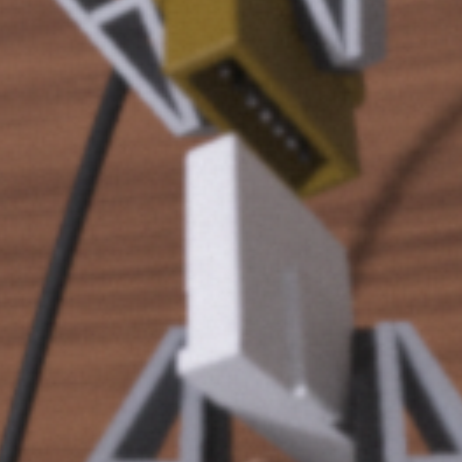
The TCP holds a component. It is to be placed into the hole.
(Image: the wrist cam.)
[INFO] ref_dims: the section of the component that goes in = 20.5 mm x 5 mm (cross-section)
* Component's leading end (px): (270, 202)
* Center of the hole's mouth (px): (266, 128)
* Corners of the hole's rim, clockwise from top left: (183, 76), (232, 53), (343, 175), (297, 195)
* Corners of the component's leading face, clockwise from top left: (185, 151), (233, 131), (347, 247), (303, 265)
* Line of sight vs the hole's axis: 48°
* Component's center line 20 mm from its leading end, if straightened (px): (280, 385)
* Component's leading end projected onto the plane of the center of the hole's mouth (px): (266, 128)

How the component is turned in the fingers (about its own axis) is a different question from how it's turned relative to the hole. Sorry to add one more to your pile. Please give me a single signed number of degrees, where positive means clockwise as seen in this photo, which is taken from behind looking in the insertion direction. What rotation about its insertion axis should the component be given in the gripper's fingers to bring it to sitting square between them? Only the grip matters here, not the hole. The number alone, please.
30

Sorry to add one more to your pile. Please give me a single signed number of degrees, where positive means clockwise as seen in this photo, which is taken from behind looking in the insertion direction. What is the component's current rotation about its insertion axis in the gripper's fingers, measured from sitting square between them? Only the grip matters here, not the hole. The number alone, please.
-30

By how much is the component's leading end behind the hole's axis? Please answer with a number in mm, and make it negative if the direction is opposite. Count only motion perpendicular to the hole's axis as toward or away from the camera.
0.0

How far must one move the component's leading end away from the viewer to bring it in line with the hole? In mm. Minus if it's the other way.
0.0
